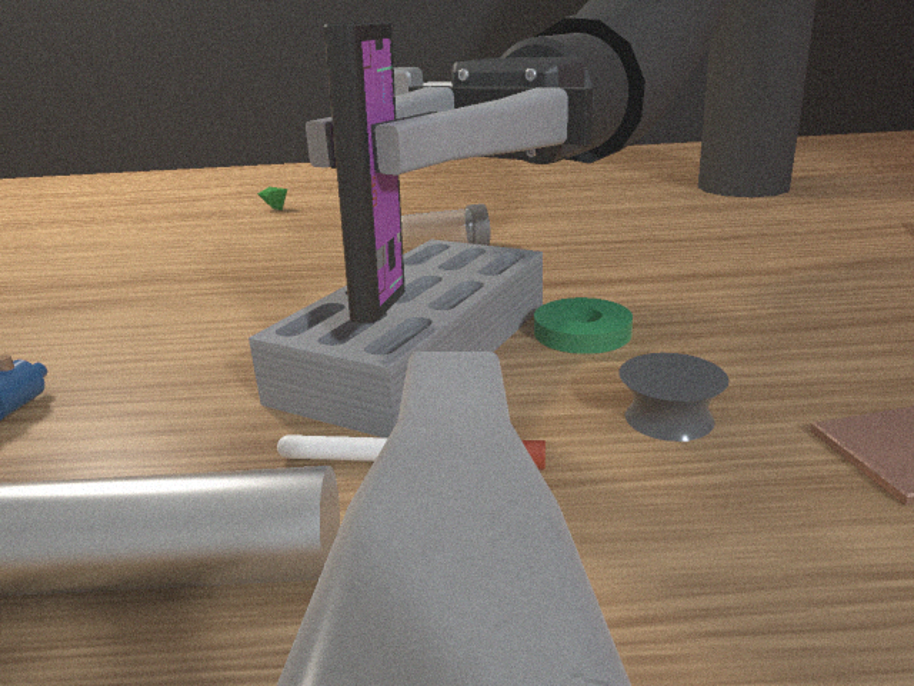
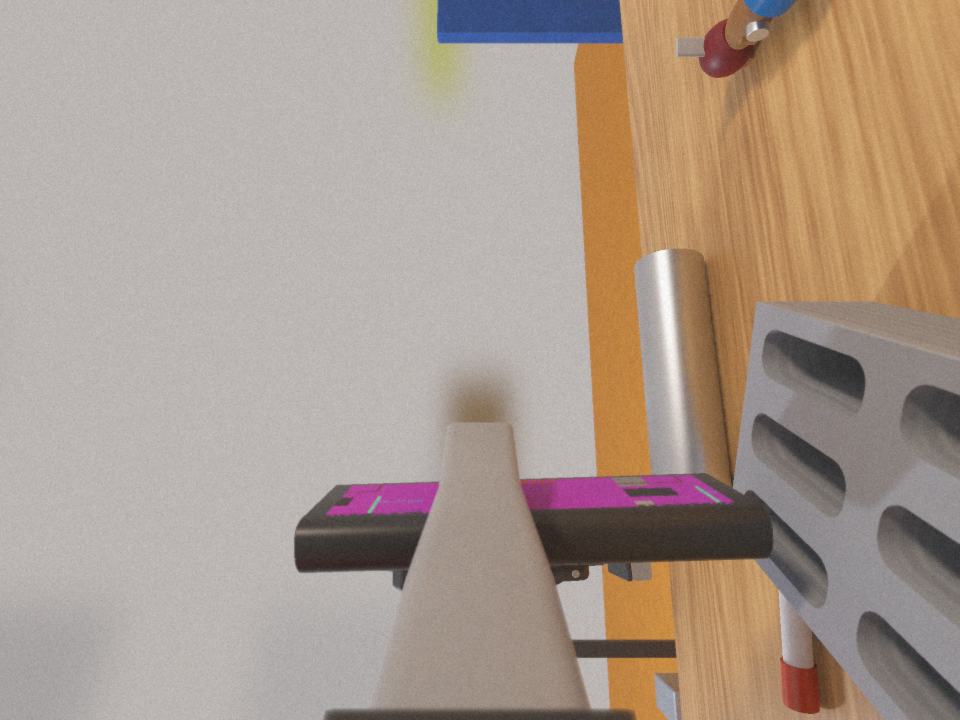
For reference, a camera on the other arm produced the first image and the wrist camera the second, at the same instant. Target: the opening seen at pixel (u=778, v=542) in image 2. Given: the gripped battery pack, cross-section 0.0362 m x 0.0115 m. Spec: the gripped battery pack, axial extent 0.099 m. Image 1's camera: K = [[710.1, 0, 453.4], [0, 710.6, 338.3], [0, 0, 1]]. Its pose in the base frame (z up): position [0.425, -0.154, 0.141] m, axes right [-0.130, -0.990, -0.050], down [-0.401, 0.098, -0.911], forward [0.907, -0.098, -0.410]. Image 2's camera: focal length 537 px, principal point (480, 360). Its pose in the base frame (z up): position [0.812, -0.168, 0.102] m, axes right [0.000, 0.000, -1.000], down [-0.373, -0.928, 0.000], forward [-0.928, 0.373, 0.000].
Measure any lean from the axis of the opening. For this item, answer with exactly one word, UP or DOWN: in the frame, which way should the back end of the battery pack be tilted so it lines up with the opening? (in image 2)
UP
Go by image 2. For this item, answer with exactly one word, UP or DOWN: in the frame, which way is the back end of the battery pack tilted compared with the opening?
DOWN
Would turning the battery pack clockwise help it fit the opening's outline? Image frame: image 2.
Yes.
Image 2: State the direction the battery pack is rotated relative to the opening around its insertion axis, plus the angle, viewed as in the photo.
counterclockwise, 13°
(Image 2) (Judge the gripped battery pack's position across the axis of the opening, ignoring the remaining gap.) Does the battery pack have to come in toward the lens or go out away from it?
out
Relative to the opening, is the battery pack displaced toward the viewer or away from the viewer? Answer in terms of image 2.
Toward the viewer
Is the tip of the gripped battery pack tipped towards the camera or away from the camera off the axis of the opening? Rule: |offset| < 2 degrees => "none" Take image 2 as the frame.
none
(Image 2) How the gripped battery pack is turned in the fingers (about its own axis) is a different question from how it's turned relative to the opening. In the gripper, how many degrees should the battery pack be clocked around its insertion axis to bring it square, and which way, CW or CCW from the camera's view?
20° CW
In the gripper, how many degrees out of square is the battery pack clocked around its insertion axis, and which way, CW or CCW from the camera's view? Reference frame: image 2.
20° CCW
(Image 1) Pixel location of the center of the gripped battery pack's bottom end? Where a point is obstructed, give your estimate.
(378, 305)
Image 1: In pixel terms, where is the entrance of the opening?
(399, 335)
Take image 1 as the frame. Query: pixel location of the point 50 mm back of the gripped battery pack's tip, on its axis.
(369, 173)
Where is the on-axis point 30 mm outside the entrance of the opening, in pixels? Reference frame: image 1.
(393, 260)
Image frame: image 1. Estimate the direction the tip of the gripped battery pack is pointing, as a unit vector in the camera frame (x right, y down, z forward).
[0.02, 0.91, 0.42]
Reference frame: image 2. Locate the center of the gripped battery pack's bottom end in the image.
(732, 511)
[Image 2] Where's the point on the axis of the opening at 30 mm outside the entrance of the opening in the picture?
(654, 542)
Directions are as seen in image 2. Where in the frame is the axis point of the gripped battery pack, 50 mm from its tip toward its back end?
(523, 517)
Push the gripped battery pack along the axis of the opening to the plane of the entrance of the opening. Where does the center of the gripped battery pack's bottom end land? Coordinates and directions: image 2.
(781, 511)
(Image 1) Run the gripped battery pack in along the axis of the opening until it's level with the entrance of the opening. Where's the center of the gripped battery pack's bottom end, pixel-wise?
(381, 332)
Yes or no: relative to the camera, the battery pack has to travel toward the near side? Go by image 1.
Yes
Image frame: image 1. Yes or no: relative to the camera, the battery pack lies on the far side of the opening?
Yes
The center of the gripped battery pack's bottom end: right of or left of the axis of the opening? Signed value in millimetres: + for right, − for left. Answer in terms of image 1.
-6.9
